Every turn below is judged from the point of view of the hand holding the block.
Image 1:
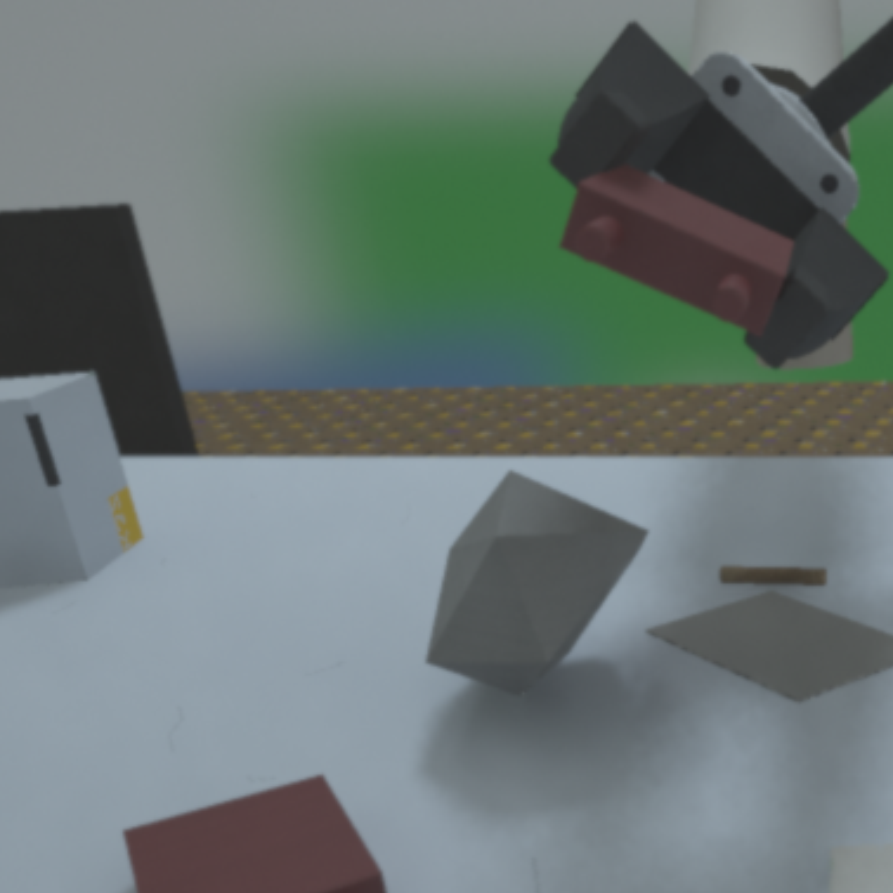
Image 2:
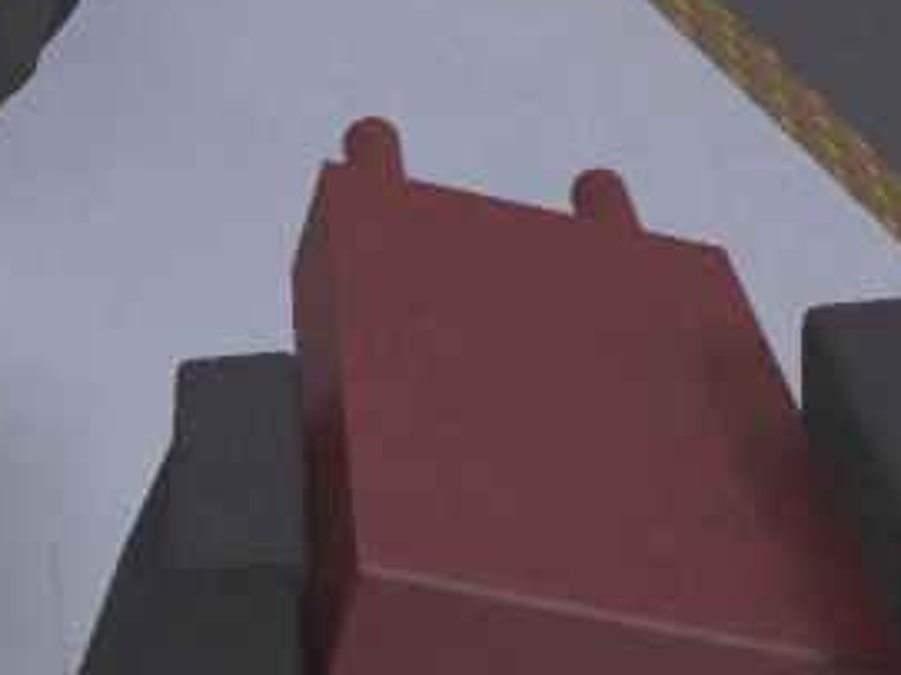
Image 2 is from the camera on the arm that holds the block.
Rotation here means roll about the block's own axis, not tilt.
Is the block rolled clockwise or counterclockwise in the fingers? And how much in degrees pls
19 deg clockwise
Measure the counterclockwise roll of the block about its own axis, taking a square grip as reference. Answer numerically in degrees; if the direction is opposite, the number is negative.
-19
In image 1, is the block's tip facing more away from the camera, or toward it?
toward
